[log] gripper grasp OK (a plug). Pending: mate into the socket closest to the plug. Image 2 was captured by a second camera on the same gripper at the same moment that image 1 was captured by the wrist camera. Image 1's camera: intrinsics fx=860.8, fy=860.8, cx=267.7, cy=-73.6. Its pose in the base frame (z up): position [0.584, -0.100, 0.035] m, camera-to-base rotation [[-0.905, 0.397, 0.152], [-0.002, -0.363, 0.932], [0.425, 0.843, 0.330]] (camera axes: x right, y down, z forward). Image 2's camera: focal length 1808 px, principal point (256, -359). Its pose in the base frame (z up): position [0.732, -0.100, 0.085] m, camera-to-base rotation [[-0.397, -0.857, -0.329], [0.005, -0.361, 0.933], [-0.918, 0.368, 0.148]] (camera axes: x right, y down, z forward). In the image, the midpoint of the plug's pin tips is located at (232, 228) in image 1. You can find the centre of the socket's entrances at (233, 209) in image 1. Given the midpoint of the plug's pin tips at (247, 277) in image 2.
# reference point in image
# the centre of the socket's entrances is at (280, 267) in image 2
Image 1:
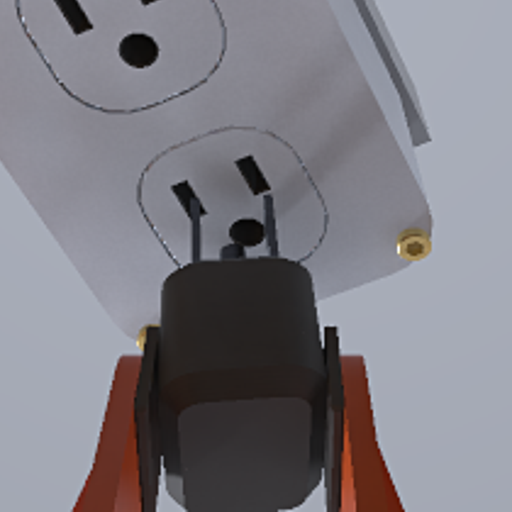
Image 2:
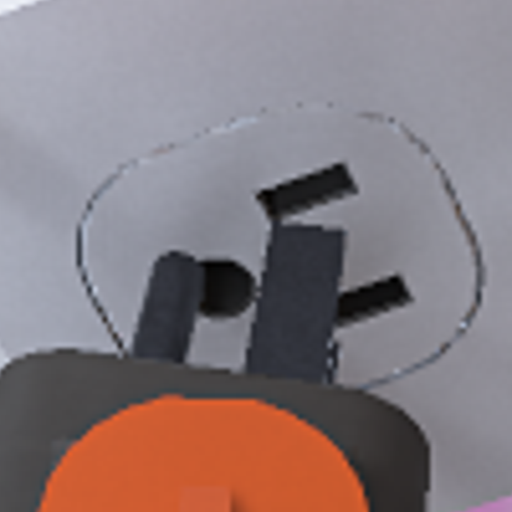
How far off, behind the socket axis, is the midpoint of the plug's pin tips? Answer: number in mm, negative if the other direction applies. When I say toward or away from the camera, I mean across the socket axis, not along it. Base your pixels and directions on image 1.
2.9

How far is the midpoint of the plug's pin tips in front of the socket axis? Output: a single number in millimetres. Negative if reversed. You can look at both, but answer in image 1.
-2.9

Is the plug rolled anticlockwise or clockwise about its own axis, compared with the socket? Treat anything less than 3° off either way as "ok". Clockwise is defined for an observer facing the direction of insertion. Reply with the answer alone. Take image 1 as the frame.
Clockwise

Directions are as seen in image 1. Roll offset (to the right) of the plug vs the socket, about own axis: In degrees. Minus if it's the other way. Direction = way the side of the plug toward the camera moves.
25

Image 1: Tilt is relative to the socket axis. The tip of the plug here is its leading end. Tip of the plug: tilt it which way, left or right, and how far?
5° to the right

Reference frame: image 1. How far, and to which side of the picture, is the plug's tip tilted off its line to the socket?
5° to the left

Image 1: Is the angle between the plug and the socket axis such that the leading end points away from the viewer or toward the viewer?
Toward

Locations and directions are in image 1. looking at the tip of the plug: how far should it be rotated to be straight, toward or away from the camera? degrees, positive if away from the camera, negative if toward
+8°

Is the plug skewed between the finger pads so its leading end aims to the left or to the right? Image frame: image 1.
Left

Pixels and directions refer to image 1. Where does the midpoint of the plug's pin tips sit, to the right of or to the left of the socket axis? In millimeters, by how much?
0.0 mm

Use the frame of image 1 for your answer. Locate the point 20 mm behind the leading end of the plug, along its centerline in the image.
(237, 327)

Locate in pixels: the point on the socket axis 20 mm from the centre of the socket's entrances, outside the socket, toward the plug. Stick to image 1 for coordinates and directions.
(228, 293)

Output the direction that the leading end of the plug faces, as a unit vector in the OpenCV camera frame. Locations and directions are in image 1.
[-0.08, -0.49, 0.87]

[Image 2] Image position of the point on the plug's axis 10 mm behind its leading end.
(228, 369)

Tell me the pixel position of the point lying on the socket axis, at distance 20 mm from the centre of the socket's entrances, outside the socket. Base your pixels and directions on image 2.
(282, 447)

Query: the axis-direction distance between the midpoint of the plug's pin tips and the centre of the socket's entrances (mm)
1.6

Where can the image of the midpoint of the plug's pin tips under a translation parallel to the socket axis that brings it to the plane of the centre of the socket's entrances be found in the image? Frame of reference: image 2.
(247, 264)

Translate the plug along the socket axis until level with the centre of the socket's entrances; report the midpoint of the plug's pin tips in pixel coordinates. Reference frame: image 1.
(232, 221)
